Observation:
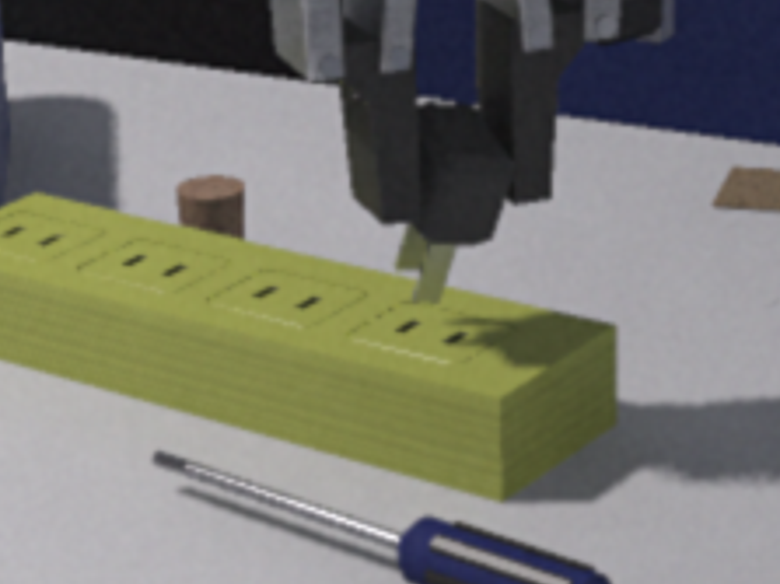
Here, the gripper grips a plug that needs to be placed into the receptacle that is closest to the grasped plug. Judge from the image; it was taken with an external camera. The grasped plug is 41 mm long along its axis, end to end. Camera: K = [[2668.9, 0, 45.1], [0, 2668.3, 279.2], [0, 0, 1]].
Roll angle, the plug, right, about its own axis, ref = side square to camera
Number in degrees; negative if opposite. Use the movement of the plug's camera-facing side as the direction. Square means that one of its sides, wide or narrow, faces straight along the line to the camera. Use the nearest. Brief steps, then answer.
Across its tip, its midline runs from (402, 285) to (429, 286)
Square to the camera, that would run from (402, 281) to (429, 289)
So it's rolled about 28° right
So: 28
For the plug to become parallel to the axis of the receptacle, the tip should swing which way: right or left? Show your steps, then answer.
Tip at (415, 285)
30 mm back along its center line: (450, 172)
If it were straight, that would be at (411, 158)
The difference has a component of 38.4 px right
At about 4.64 px/mm, that's 38.4 / 4.64 = 8.3 mm
Its back end leans asin(8.3 / 30) = 16° that way, so its tip points left
So: Right
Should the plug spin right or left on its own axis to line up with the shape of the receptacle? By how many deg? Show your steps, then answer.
Across its tip, its midline runs from (402, 285) to (429, 286)
Matched to the receptacle, that would run from (407, 290) to (424, 281)
So it's rolled about 35° left
So: Right, 35°
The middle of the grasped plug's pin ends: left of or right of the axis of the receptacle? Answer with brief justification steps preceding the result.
Tip at (415, 285), receptacle at (431, 332)
Gap along the axis ≈ 11.4 mm
Pushed straight in, it lands at (417, 332)
Its miss has a component of 13.8 px left
Scale that way ≈ 4.5 px/mm
Offset = 13.8 / 4.5 = 3.1 mm
So: Left
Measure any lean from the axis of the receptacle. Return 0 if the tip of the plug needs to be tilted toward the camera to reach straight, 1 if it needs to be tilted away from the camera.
0
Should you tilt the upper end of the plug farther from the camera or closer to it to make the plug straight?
farther
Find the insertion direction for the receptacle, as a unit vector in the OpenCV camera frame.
[0.08, 0.93, 0.36]
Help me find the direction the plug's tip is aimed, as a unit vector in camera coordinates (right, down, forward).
[-0.18, 0.82, 0.54]
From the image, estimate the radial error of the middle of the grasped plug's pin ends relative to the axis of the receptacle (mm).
3.1 mm
